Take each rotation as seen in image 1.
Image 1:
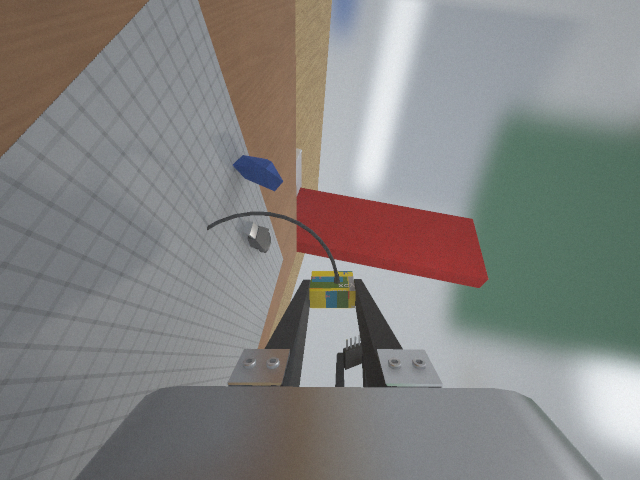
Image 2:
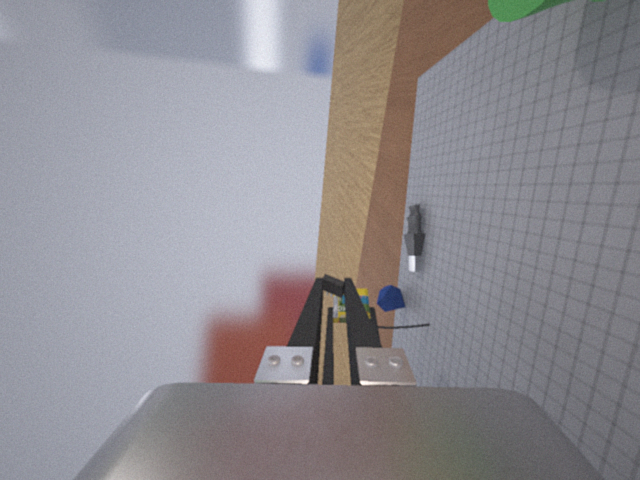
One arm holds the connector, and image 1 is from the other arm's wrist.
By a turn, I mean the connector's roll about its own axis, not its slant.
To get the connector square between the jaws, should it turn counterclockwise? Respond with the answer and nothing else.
No
